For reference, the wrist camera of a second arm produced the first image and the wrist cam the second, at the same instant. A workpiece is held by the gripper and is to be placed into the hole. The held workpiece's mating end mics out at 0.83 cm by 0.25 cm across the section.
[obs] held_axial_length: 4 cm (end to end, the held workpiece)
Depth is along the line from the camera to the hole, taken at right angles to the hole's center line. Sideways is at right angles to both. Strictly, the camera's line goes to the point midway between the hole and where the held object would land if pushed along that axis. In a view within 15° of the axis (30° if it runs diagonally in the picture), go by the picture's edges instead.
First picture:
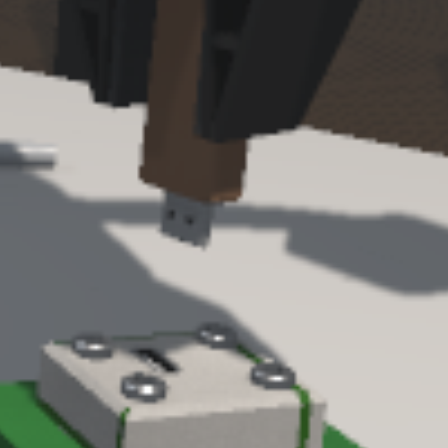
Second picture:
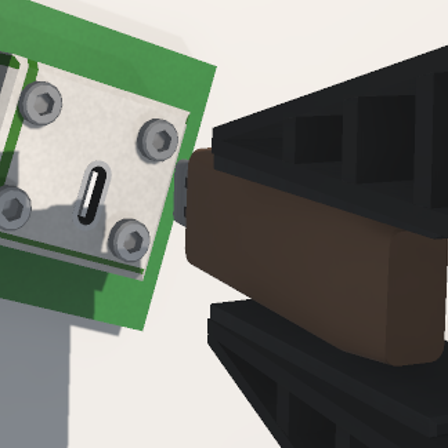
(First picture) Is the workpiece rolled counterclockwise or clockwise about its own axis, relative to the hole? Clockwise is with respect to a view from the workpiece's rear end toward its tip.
Counterclockwise
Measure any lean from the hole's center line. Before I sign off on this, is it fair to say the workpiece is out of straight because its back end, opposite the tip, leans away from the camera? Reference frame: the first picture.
Yes
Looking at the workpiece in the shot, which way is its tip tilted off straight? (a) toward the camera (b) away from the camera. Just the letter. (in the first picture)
a
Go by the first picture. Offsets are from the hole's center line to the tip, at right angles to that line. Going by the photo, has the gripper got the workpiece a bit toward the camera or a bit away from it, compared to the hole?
A bit toward the camera, 4 mm.
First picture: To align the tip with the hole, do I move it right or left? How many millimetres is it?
2 mm left
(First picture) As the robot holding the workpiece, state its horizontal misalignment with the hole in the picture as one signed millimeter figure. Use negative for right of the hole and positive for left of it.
-2 mm
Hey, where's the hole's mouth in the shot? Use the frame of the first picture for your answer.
[155, 360]
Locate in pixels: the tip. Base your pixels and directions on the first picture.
[183, 239]
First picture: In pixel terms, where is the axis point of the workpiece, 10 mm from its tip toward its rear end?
[191, 169]
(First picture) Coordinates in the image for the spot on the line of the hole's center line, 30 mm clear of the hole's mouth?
[173, 156]
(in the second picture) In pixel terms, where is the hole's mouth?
[92, 195]
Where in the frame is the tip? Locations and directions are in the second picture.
[181, 191]
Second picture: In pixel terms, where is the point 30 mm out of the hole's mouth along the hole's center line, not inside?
[219, 251]
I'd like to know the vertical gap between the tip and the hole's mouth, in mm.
20
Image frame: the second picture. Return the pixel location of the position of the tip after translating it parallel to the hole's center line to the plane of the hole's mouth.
[103, 162]
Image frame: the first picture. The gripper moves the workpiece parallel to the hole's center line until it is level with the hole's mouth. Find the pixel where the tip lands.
[171, 374]
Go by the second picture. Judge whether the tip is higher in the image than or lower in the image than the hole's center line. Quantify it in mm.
5 mm higher
